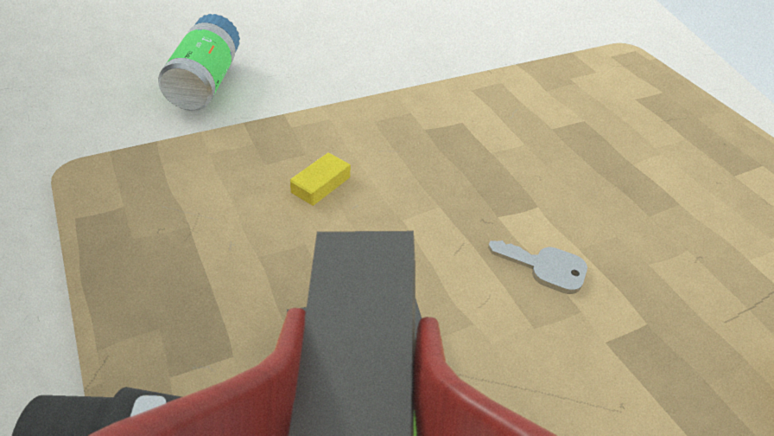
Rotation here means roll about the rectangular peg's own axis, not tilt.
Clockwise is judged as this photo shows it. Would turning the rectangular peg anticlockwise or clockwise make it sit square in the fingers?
Clockwise
